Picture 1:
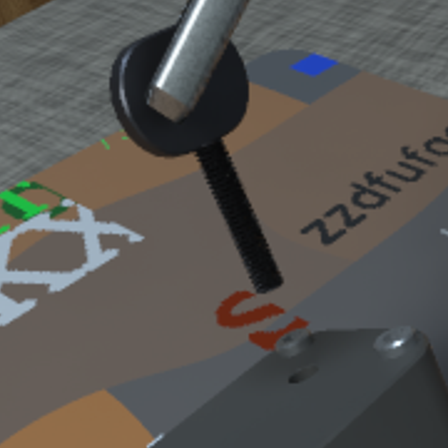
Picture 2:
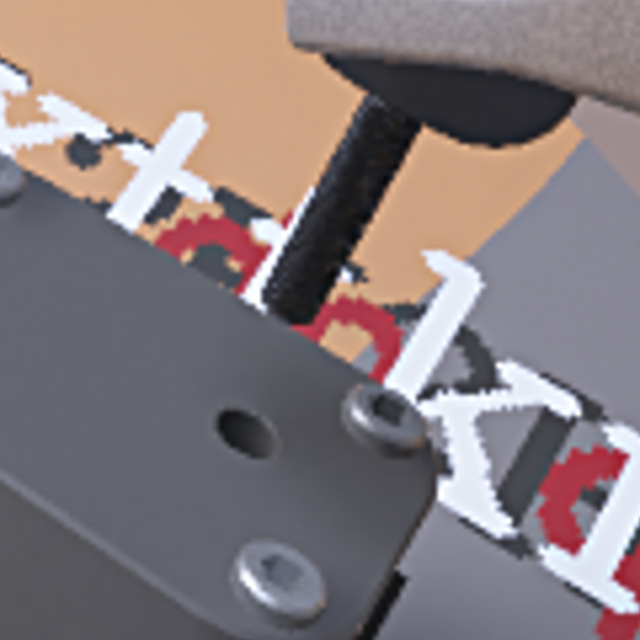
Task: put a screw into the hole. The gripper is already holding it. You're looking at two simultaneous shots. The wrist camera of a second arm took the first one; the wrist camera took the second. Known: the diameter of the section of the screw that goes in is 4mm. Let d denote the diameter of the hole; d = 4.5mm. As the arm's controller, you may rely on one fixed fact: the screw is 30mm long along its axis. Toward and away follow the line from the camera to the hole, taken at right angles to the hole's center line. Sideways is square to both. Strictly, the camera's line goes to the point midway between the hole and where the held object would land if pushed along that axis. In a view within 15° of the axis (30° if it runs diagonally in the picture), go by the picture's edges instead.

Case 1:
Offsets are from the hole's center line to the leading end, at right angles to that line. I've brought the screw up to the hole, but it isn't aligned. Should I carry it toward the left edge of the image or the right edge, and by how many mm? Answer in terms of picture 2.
The right edge, 1.5 mm
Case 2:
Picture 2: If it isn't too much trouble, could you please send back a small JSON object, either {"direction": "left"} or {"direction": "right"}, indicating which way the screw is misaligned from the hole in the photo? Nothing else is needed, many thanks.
{"direction": "left"}
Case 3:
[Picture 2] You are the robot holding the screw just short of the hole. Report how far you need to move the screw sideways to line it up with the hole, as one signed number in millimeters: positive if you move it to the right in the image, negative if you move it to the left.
+1.5 mm
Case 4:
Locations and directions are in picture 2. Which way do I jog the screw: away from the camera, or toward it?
away
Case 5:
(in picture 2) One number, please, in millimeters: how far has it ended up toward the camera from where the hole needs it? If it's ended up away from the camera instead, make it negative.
+3.6 mm
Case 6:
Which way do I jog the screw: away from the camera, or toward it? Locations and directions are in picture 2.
away
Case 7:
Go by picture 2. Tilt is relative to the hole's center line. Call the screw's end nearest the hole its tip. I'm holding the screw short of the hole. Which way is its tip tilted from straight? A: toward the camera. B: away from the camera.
B
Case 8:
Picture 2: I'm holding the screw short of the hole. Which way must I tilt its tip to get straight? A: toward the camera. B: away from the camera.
A
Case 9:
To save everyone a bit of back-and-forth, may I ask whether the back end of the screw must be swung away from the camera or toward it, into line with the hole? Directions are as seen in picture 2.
Away
